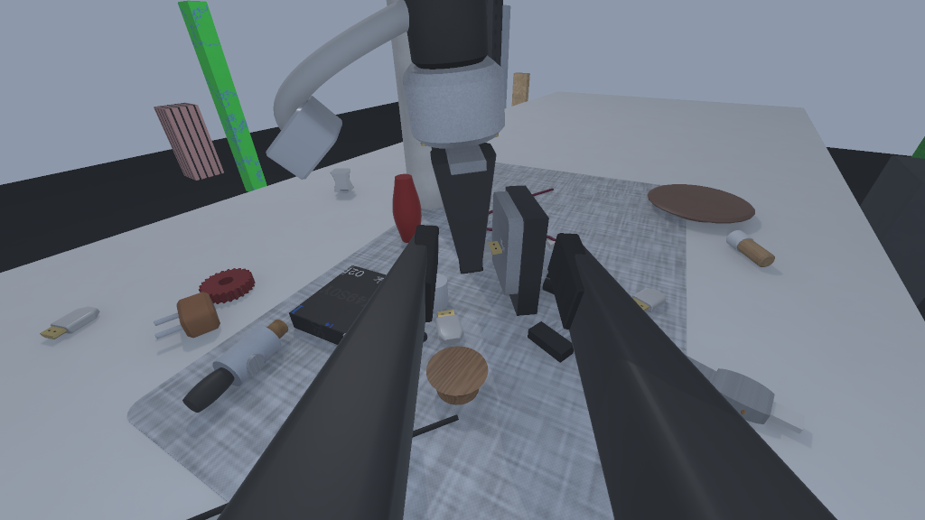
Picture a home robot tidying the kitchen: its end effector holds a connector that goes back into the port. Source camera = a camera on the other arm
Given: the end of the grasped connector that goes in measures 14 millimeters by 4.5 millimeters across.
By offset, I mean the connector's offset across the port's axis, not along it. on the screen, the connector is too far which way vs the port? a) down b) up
a
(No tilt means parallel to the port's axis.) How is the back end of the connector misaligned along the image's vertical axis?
Tilted down
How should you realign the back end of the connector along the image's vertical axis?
Tilt it up
